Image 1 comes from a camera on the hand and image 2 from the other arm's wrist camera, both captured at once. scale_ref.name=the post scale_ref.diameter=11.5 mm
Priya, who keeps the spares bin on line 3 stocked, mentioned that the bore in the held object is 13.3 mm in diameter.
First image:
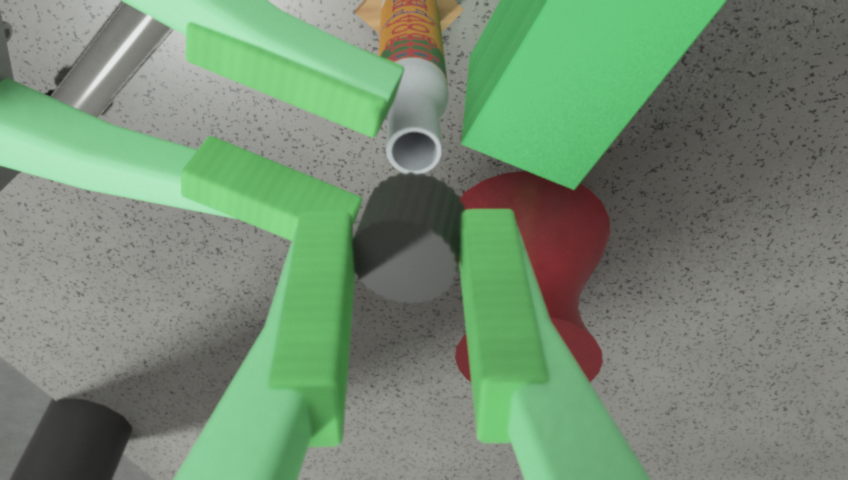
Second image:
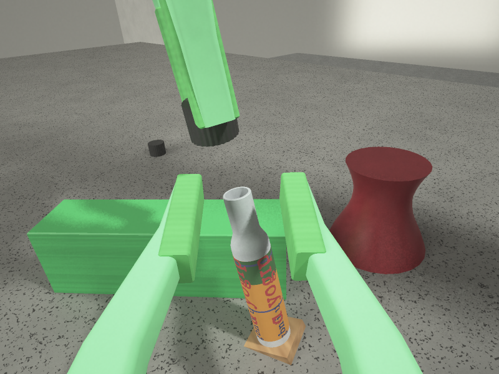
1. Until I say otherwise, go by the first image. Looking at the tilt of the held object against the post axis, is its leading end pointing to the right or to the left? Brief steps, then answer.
Leading end at [416, 214]
10 mm back along its center line: [406, 250]
If it were straight, that would be at [417, 250]
The difference has a component of 11.4 px to the left
At about 6.04 px/mm, that's 11.4 / 6.04 = 1.9 mm
Its back end leans asin(1.9 / 10) = 11° that way, so its leading end points to the right
=> Right

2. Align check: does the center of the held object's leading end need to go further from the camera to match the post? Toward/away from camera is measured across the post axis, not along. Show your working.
The first image: leading end at [416, 214], post at [414, 151]
The second image: leading end at [215, 134], post at [236, 193]
Let g be the gap along the axis, d the offset away from the first image's camera, and s the offset to the right in the first image
s ≈ 0.0 mm
In the first image it looks 11.0 mm out along the axis: 0.52 g + 0.85 d = 11.0
In the second image it looks 22.4 mm out along the axis: 0.91 g + 0.08 d + 0.41 s = 22.4
Solving: g = 24.8 mm, d = -2.2 mm
=> Yes

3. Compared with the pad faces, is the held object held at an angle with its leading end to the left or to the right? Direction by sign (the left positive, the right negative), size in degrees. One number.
-11

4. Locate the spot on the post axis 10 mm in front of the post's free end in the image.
[415, 178]

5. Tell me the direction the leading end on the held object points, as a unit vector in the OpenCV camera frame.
[0.16, -0.62, 0.77]

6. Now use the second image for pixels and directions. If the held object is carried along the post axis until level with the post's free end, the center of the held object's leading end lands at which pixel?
[231, 194]

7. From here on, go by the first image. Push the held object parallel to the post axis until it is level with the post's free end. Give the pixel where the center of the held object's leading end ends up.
[414, 142]

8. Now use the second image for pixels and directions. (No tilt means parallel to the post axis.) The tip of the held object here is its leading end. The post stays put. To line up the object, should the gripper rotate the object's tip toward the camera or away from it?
Rotate the tip 11° toward the camera.

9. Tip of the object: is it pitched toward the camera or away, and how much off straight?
Away, 11°

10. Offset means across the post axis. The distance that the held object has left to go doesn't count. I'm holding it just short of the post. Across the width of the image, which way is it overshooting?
To the left.

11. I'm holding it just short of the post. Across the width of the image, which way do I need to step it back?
To the right.
